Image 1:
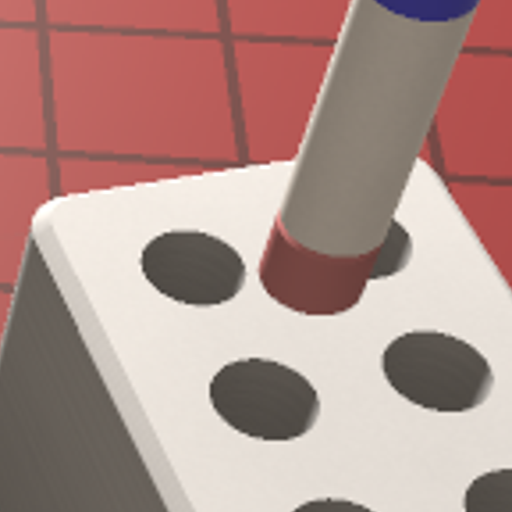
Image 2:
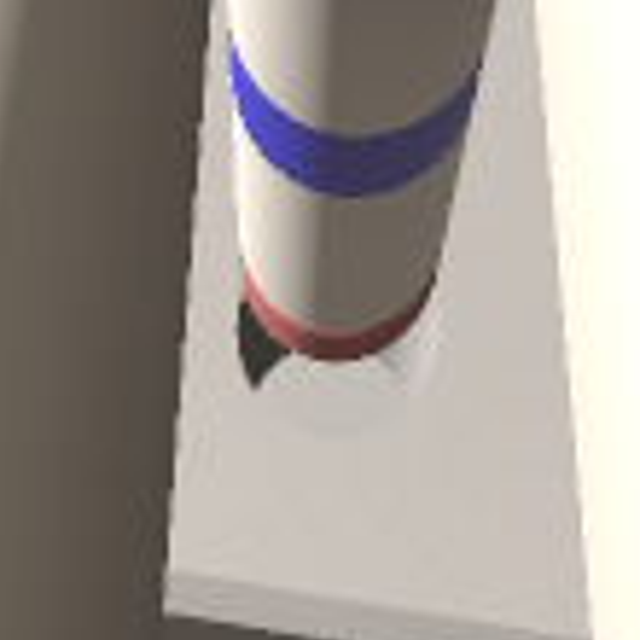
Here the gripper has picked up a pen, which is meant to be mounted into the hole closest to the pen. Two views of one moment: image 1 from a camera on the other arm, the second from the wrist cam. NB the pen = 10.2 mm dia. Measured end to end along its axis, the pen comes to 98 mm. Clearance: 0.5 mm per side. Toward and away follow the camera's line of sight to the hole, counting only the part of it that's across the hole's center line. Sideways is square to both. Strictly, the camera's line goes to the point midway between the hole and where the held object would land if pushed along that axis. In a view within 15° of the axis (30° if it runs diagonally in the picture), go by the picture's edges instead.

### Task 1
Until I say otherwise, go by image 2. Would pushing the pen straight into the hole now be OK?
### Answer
Yes. It's lined up and straight, so push it straight in.
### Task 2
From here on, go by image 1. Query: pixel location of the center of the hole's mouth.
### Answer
x=264, y=399
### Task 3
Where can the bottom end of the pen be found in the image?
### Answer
x=308, y=284
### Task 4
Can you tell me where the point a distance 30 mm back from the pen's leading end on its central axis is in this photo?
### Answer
x=388, y=71
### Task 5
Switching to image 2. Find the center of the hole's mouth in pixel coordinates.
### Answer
x=338, y=323
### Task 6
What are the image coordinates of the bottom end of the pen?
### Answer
x=339, y=254
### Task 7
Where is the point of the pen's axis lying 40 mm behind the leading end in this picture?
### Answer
x=355, y=67
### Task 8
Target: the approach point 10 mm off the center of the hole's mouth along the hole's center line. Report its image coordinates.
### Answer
x=341, y=289
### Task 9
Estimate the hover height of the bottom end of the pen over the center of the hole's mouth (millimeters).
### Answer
18 mm
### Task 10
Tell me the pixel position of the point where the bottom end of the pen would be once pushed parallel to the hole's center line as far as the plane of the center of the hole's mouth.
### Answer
x=334, y=318
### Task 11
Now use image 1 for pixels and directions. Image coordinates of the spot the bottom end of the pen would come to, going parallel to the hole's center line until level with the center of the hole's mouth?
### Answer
x=265, y=397
